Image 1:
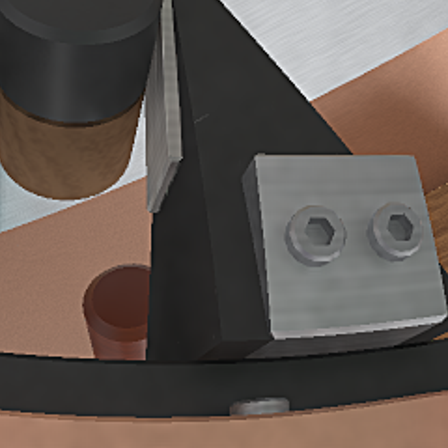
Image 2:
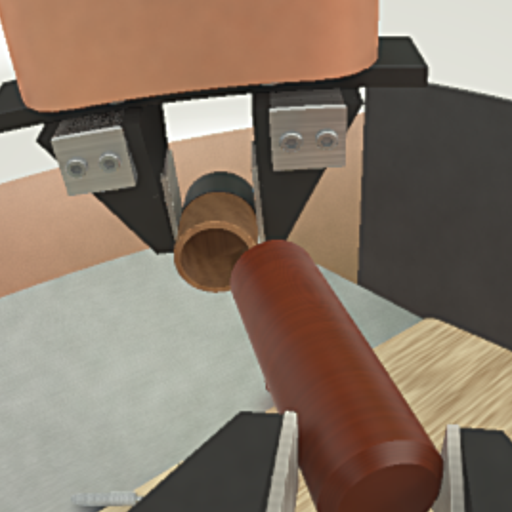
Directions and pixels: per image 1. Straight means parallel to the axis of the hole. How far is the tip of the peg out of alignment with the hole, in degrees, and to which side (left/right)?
12 degrees, left
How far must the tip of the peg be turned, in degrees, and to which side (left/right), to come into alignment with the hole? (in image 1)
12 degrees, right
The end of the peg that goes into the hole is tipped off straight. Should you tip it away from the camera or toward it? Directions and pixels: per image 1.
toward
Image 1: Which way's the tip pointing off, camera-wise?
Away from the camera.
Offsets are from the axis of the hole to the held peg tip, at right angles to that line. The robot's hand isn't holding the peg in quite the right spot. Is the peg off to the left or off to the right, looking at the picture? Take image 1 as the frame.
It's off to the right.
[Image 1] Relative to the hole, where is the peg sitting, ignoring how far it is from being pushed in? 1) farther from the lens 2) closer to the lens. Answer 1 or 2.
2
